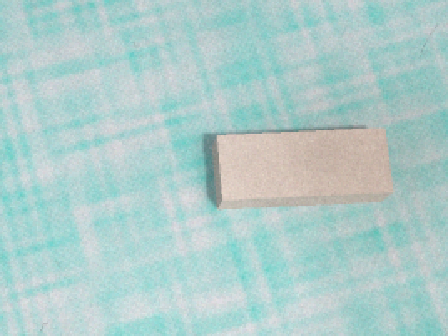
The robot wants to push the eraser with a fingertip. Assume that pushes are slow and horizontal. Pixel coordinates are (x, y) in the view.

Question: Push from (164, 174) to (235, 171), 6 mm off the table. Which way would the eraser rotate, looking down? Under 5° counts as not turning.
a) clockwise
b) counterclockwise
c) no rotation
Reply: c
